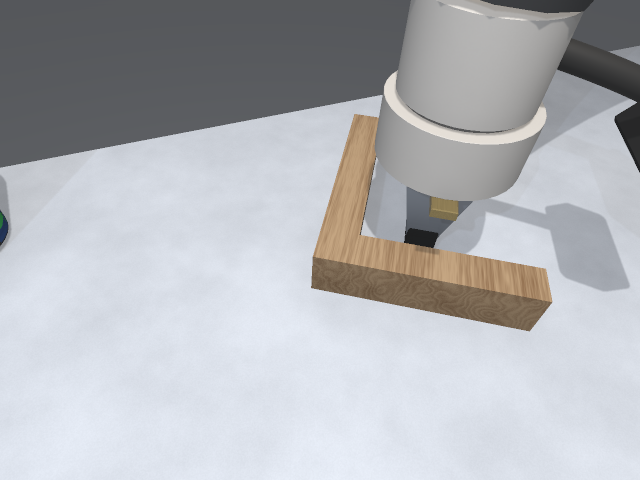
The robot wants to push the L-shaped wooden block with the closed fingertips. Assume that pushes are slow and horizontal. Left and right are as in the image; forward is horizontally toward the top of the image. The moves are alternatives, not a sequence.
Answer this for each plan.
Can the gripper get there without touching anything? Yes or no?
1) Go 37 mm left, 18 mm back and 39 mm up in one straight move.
Yes
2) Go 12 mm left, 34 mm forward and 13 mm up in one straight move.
Yes
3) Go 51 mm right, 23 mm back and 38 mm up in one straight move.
Yes
